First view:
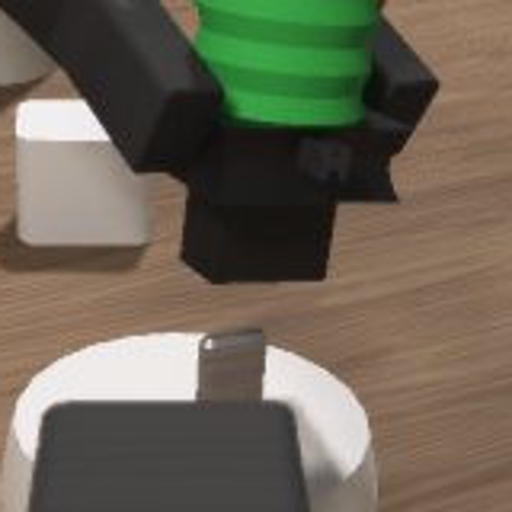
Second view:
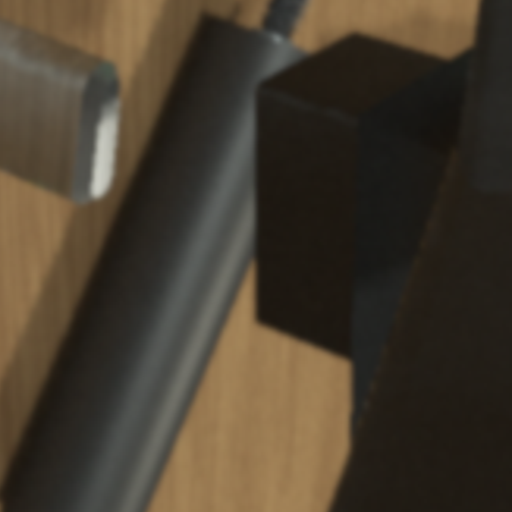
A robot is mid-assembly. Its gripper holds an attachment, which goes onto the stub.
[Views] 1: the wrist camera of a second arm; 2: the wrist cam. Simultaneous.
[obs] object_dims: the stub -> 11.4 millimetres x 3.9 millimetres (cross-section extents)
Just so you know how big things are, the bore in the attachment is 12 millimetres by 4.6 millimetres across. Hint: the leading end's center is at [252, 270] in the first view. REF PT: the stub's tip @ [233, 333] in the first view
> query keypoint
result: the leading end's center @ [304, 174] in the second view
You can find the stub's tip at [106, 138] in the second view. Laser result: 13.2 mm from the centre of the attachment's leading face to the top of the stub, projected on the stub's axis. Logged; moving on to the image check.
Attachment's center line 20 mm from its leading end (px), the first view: [270, 135]
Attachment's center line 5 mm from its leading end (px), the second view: [362, 195]
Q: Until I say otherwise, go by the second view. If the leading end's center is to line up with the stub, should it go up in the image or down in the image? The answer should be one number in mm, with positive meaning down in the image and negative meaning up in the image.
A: 2.8
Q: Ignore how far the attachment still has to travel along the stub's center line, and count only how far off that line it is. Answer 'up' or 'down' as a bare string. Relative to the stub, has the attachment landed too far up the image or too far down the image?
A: up
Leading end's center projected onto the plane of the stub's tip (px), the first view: [246, 348]
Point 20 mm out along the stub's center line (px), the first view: [241, 214]
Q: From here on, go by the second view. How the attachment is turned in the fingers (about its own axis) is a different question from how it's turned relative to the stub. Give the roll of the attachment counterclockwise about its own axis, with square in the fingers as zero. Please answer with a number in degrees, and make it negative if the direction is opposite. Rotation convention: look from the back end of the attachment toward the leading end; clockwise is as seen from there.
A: -12
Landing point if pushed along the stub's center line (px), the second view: [150, 112]
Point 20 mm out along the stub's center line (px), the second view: [353, 239]
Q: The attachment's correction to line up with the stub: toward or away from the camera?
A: Toward
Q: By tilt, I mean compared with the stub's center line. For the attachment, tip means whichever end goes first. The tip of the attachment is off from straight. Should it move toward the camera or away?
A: toward
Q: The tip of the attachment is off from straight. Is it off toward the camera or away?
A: away
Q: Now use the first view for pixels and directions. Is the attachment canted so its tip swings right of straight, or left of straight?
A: Left
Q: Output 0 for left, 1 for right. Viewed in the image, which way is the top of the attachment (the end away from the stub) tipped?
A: 1
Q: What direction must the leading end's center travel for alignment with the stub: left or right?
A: Left
